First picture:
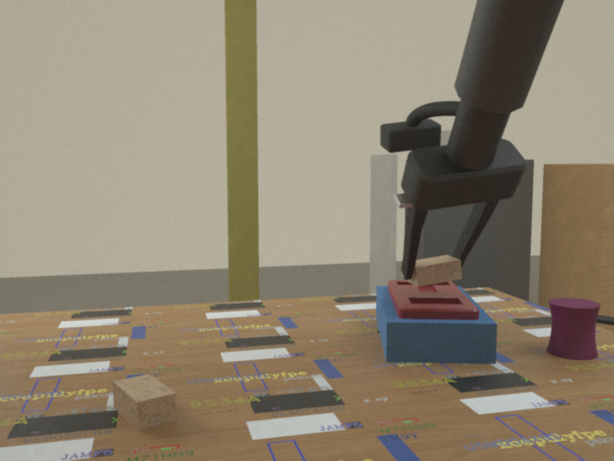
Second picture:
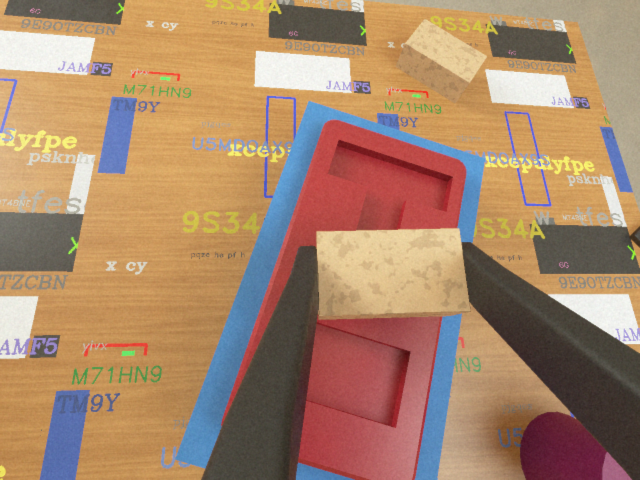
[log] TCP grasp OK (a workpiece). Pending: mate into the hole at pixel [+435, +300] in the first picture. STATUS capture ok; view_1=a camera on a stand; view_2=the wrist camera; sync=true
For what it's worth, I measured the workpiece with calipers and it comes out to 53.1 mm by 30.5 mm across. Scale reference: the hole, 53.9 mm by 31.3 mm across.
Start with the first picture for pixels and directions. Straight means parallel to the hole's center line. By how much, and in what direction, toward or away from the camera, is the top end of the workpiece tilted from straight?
5° toward the camera

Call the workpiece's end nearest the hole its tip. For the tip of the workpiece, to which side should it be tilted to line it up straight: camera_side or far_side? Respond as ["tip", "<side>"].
["tip", "camera_side"]

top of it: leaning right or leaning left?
left

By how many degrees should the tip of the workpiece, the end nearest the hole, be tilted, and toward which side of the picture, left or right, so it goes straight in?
5° to the left

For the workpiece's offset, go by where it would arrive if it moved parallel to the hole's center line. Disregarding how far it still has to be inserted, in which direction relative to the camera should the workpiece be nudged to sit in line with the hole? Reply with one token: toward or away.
toward

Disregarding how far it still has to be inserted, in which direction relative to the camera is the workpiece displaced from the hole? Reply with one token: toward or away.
away

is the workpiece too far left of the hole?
yes

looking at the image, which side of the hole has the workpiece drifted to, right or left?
left

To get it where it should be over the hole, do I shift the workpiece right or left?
right
